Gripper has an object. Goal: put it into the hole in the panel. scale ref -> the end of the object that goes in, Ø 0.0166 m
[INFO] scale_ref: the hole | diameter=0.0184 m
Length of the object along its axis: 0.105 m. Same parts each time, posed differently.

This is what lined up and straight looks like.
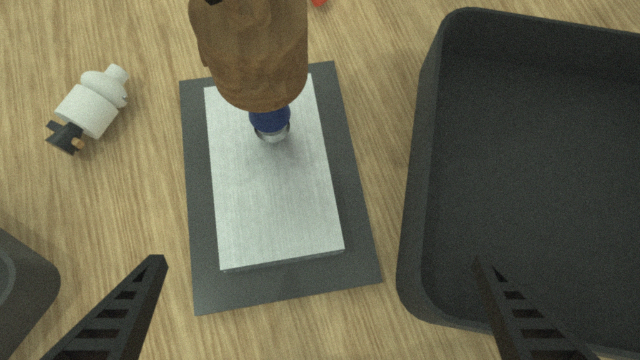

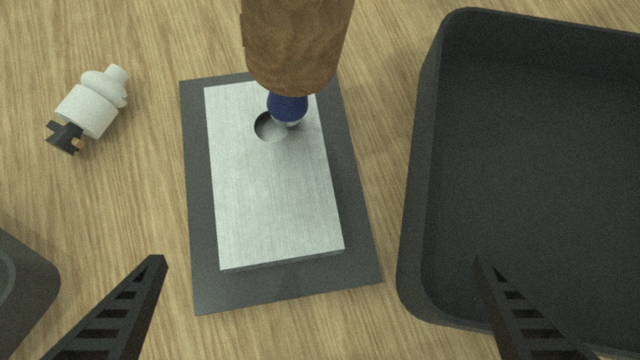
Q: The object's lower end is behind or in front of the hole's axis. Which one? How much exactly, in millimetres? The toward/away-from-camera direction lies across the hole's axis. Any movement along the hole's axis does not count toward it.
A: 3.8 mm behind
